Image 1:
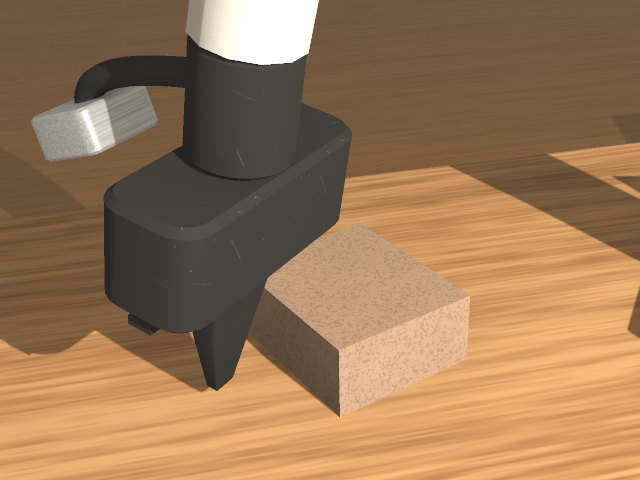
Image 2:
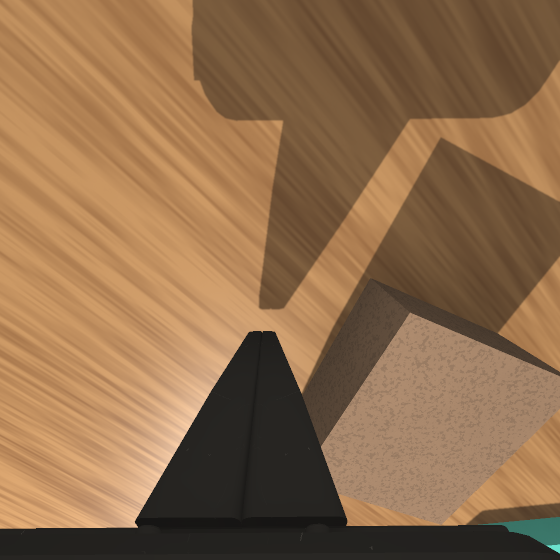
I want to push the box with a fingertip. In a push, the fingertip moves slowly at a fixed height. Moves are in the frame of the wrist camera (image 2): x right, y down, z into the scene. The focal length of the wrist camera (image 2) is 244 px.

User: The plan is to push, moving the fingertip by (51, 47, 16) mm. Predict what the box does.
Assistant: It slides, and turns counterclockwise by about 30° (seen from above).

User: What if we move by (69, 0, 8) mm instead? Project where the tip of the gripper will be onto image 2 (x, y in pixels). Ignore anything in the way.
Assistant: (385, 332)
